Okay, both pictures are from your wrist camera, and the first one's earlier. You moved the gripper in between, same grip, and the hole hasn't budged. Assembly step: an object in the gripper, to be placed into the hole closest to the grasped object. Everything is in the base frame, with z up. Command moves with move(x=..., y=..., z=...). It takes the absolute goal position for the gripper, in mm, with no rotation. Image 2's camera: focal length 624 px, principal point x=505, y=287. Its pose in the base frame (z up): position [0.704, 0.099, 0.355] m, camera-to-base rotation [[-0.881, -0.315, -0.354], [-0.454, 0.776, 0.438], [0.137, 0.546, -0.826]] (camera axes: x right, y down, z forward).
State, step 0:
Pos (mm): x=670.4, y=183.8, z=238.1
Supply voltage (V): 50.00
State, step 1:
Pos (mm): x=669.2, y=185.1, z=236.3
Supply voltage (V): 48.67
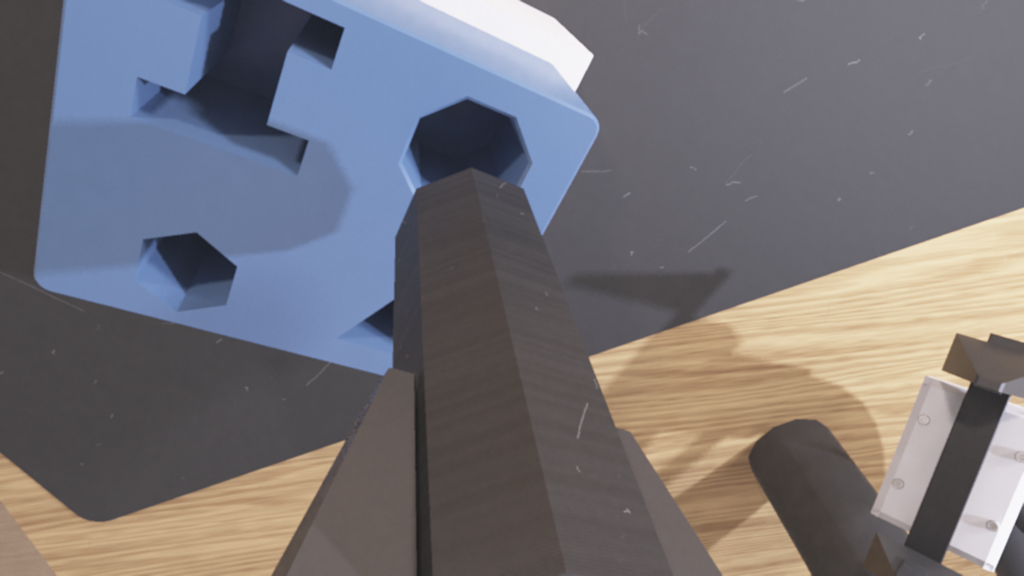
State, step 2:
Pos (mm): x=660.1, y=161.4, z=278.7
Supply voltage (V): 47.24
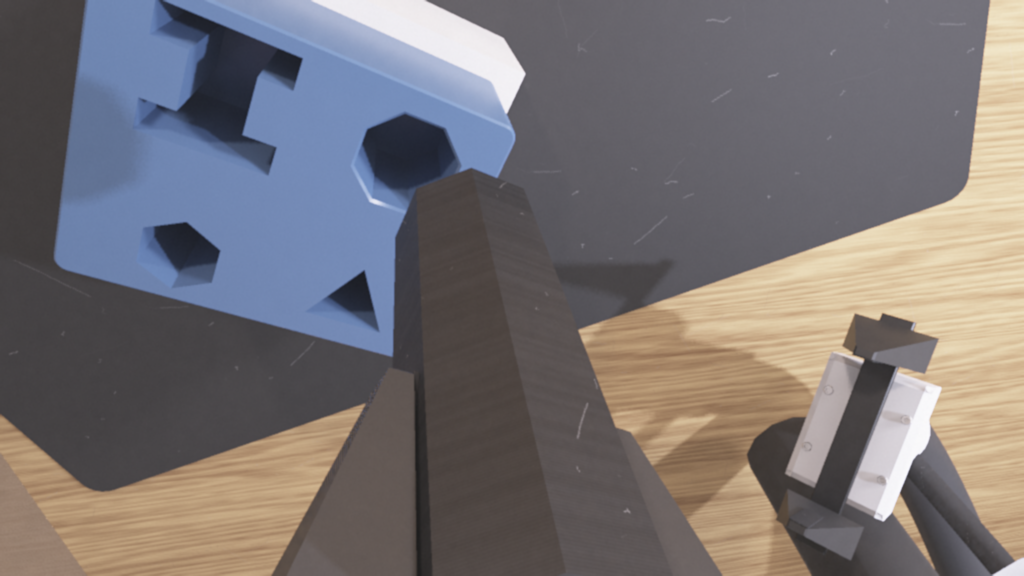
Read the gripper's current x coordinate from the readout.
660.1
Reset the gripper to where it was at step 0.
move(x=670.4, y=183.8, z=238.1)
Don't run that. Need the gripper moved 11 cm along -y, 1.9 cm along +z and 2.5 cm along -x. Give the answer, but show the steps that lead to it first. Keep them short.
Now at x=660.1, y=161.4, z=278.7
Move by x=-25.0, y=-110.0, z=19.0
x: 660.1 - 25.0 = 635.1
y: 161.4 - 110.0 = 51.4
z: 278.7 + 19.0 = 297.7
=> move(x=635.1, y=51.4, z=297.7)
